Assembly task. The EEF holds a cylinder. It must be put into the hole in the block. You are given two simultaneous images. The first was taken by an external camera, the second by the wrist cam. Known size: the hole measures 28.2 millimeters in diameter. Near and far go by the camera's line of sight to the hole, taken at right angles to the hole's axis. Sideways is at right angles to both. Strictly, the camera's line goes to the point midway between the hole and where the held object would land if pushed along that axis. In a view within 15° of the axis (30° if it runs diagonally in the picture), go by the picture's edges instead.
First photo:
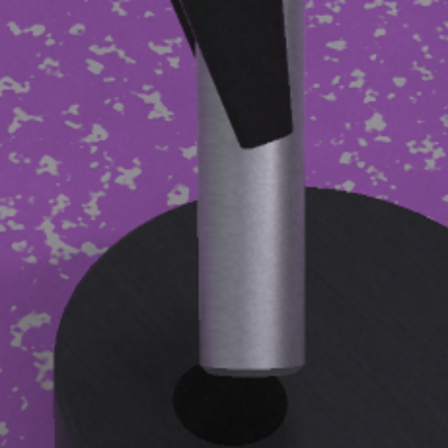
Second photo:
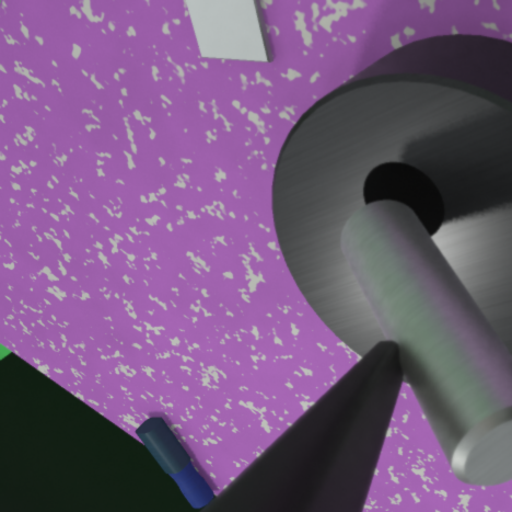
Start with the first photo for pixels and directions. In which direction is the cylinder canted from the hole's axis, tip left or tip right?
right

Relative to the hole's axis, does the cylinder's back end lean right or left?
left

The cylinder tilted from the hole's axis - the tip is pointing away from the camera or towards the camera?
towards

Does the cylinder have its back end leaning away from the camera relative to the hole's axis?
yes

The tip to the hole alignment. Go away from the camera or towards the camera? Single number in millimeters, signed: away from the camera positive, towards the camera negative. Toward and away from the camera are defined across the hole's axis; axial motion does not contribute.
1.6

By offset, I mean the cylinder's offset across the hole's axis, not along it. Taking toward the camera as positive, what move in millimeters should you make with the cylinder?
-1.6 mm
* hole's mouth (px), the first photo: (230, 401)
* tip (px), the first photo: (252, 372)
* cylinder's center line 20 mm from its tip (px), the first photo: (251, 287)
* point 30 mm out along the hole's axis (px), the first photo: (237, 317)
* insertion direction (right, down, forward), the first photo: [-0.06, 0.56, 0.82]
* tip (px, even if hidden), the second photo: (379, 232)
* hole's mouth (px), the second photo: (403, 202)
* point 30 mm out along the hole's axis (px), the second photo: (359, 250)
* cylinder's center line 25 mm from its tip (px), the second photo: (406, 278)
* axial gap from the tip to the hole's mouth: 13.1 mm
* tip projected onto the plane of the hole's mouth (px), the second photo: (397, 212)
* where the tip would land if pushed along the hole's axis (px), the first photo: (248, 407)
